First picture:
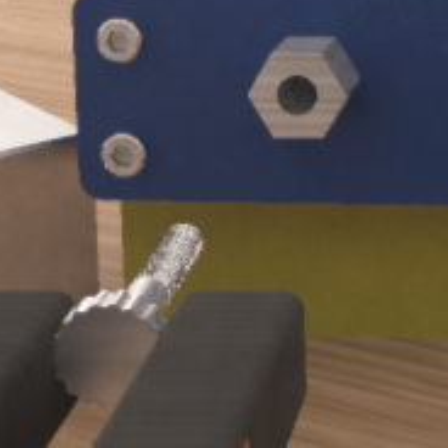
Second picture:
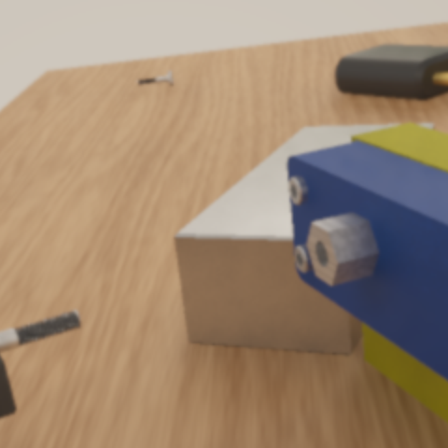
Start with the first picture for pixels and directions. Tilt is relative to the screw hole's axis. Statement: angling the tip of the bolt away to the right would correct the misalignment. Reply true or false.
true

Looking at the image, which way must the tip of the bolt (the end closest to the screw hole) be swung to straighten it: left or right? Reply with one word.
right

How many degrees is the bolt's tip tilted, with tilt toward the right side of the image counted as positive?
-2°

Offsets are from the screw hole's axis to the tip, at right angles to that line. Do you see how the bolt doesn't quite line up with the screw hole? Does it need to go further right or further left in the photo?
It needs to go further left.

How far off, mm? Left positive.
-0.9 mm

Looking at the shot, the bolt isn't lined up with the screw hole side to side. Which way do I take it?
Left

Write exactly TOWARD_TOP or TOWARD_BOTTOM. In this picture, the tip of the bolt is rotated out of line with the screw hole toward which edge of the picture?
TOWARD_TOP
